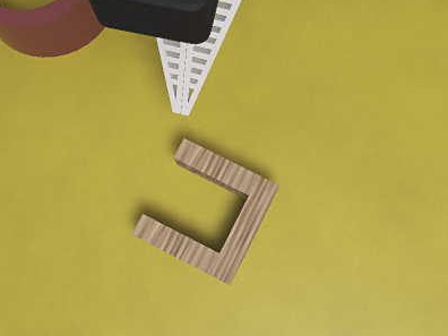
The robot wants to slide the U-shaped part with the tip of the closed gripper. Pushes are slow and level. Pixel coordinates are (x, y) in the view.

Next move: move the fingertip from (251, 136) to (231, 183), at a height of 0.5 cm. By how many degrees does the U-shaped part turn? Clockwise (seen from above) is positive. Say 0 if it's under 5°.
0
